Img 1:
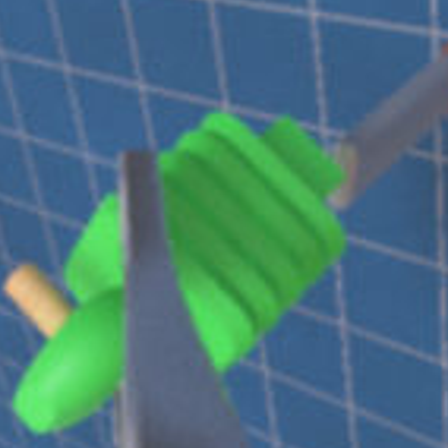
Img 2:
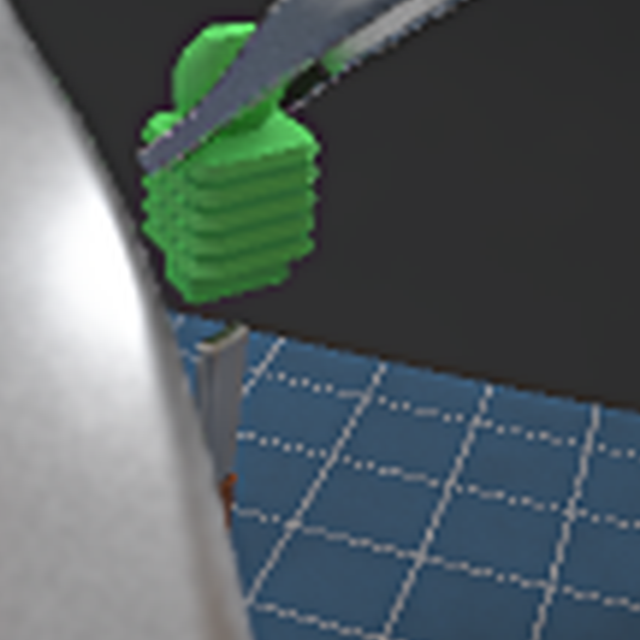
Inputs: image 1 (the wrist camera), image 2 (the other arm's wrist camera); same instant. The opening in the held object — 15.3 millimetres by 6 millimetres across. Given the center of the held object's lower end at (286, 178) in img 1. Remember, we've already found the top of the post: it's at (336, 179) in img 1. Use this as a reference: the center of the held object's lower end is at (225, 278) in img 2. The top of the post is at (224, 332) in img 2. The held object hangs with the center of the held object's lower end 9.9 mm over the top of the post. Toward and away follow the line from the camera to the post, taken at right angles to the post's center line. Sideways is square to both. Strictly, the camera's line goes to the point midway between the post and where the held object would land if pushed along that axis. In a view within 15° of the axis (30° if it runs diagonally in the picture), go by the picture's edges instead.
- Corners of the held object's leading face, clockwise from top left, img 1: (286, 112), (349, 175), (286, 237), (230, 180)
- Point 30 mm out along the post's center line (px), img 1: (225, 277)
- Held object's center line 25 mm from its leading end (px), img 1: (185, 270)
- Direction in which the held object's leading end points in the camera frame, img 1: [0.64, -0.53, 0.56]
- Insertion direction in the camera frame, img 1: [0.63, -0.47, 0.62]
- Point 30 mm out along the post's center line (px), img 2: (235, 202)
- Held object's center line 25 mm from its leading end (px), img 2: (229, 171)
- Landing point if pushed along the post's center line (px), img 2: (222, 319)
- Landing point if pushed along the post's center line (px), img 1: (321, 149)
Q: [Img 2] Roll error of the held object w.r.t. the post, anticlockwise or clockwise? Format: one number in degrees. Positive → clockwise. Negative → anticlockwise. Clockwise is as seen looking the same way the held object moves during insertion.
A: +25
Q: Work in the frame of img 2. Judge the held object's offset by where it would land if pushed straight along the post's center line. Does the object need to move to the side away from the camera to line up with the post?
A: No
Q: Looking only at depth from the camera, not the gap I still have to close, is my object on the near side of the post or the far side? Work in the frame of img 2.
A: It's on the far side.
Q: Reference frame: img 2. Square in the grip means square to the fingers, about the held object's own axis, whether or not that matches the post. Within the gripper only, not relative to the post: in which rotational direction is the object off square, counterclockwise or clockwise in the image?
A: Clockwise
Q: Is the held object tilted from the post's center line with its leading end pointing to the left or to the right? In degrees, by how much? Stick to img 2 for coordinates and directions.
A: 2° right
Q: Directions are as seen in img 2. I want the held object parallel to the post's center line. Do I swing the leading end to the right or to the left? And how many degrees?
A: 2° left
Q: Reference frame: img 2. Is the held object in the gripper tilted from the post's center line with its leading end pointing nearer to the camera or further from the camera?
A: Further
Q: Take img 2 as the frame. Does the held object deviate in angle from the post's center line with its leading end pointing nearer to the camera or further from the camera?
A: Further
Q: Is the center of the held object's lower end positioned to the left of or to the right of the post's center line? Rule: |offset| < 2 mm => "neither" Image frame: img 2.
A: neither
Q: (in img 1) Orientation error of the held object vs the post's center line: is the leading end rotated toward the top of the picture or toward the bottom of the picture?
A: Up
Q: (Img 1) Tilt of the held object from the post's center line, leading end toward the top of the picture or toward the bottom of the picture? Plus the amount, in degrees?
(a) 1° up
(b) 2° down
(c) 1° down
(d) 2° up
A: d
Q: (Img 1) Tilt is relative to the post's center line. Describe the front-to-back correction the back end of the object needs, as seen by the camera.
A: Leaning toward the camera
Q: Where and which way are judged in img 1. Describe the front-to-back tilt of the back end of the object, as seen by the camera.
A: Leaning away from the camera
